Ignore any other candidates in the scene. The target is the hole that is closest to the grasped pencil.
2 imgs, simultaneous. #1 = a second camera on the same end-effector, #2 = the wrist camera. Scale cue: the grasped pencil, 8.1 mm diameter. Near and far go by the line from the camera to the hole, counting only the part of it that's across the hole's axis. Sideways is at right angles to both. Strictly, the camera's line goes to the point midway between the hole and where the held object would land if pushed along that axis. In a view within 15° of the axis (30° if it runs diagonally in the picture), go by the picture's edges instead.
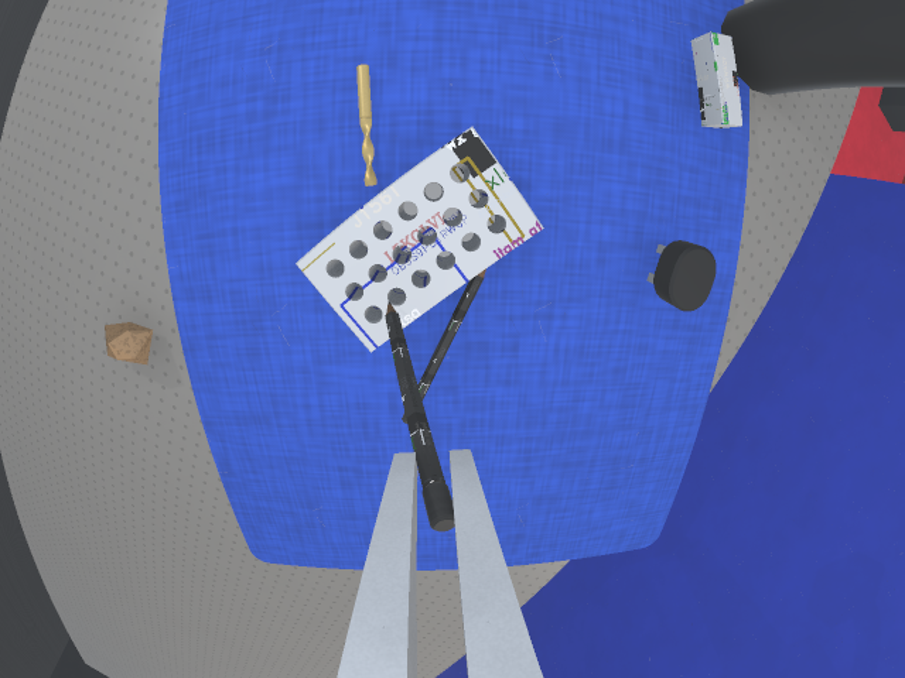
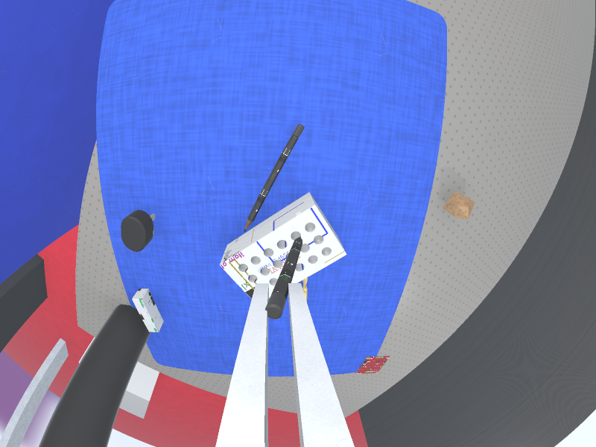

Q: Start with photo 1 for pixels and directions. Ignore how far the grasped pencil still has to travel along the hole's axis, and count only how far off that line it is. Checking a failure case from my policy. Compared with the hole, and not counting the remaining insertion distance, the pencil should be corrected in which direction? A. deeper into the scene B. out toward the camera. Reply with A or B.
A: B
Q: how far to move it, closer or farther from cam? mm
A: closer, 3 mm
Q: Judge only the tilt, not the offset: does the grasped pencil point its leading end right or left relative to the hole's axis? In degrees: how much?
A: 14° left
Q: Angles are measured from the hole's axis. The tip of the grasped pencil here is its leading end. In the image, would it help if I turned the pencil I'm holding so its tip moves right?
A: Yes
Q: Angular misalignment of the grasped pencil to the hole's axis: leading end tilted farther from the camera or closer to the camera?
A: Closer
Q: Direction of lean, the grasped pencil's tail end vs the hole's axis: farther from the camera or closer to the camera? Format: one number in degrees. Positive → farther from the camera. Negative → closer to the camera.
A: 6
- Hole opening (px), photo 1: [396, 296]
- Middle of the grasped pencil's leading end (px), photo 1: [388, 302]
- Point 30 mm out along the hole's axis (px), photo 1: [391, 313]
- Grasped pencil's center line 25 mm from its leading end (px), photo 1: [393, 324]
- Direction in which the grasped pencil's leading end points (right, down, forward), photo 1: [-0.26, -0.53, 0.81]
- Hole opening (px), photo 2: [295, 236]
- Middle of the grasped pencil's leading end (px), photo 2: [300, 236]
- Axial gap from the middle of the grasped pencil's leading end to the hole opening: 5 mm
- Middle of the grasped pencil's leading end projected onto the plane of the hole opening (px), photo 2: [299, 234]
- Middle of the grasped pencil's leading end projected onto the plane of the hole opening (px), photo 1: [389, 299]
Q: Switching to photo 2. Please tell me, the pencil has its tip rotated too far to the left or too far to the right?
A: Too far to the right.
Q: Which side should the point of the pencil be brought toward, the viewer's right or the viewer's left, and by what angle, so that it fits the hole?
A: The viewer's left, 8°
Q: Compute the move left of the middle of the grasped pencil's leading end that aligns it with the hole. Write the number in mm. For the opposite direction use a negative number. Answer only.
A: 4
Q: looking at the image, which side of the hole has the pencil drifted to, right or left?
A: right
